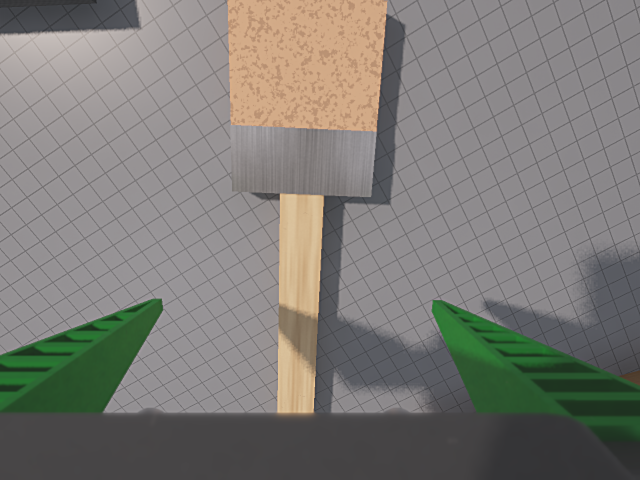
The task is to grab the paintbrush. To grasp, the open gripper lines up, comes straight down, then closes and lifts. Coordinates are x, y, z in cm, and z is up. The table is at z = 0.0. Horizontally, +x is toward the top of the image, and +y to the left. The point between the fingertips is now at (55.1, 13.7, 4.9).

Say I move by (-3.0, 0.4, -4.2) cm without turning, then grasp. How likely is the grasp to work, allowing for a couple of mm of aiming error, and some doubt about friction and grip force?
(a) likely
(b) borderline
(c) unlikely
a

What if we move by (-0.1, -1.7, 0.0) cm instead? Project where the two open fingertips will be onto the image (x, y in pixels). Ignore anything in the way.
(214, 305) and (482, 306)

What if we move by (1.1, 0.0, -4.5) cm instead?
(199, 236) and (404, 238)
